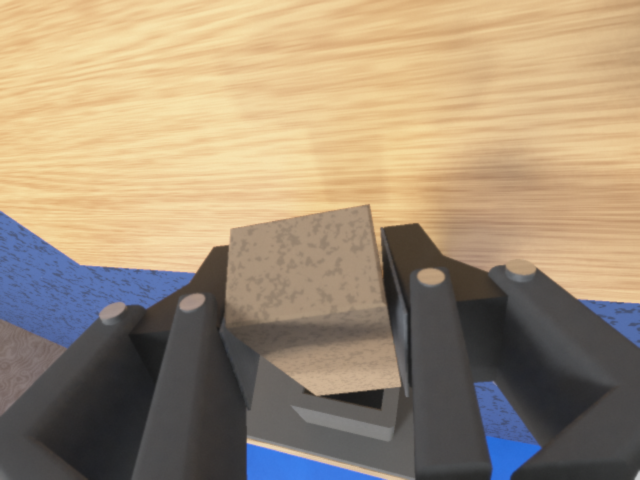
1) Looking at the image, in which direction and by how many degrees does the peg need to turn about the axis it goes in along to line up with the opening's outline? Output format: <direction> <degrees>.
clockwise 16
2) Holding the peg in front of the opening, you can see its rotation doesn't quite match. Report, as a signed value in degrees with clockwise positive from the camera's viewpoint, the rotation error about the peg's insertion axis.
-16 degrees
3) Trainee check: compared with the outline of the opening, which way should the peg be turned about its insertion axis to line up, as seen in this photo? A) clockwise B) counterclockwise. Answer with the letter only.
A
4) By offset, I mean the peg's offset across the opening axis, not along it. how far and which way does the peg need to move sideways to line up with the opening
3.7 mm left
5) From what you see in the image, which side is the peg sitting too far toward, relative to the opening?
The right
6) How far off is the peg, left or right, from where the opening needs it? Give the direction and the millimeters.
3.7 mm right
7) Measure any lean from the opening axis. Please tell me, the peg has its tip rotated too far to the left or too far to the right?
Too far to the right.
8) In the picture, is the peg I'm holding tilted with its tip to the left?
No
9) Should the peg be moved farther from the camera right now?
Yes
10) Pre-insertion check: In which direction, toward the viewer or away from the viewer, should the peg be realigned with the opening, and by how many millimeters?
Away from the viewer, 1.4 mm
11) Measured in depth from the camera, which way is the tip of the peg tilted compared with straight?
Away from the camera
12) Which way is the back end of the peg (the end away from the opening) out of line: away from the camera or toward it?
Toward it
